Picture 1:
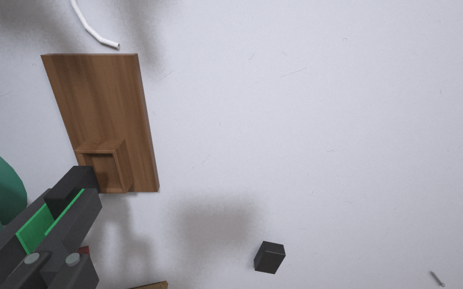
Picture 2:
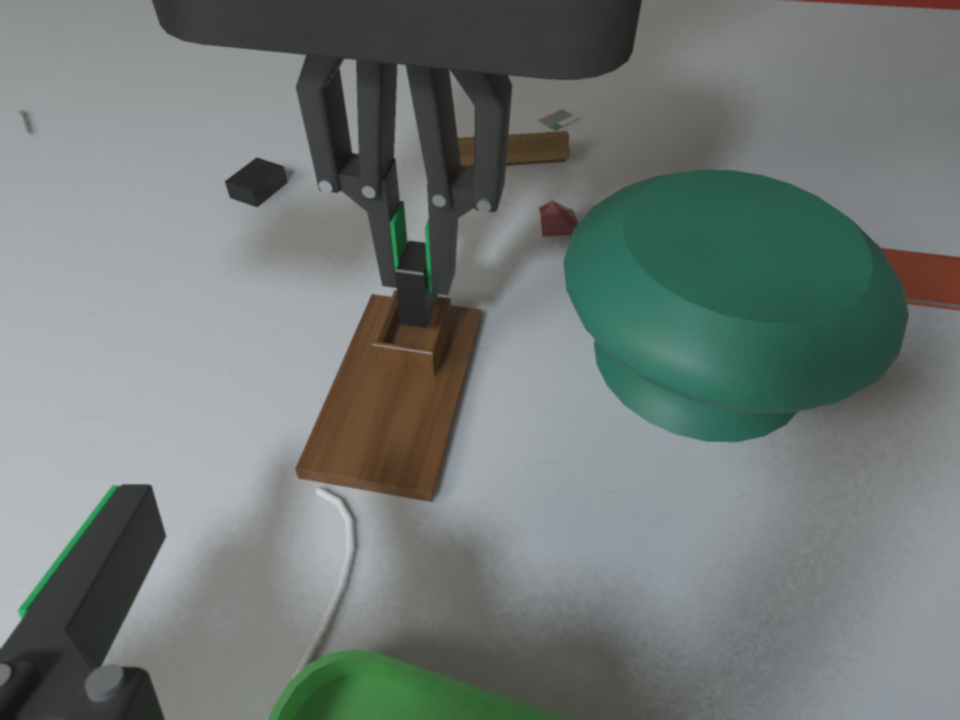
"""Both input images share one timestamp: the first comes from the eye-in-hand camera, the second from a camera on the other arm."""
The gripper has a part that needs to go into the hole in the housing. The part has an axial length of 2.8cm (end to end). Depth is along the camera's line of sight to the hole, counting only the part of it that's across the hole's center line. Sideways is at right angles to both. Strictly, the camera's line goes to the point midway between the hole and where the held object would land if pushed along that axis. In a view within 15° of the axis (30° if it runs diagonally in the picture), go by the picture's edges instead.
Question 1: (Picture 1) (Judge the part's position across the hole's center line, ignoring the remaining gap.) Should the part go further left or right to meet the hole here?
right

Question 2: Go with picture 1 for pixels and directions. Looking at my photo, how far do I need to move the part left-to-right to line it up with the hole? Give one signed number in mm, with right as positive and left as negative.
+4 mm

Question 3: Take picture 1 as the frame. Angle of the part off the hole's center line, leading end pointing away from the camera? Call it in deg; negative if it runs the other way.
-1
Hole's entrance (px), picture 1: [101, 173]
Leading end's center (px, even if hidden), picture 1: [88, 178]
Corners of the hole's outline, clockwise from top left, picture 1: [80, 155], [110, 155], [120, 189], [92, 189]
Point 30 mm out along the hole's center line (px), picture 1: [74, 206]
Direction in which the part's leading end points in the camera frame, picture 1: [0.00, -0.50, 0.87]
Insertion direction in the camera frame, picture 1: [0.00, -0.47, 0.88]
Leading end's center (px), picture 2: [419, 311]
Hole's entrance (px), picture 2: [412, 320]
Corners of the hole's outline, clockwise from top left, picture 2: [399, 295], [441, 301], [426, 346], [382, 339]
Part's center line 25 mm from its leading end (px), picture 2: [416, 262]
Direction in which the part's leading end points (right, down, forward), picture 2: [-0.02, 0.69, 0.73]
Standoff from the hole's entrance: 0.008 m
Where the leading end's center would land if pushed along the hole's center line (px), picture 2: [420, 324]
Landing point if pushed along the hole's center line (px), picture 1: [94, 171]
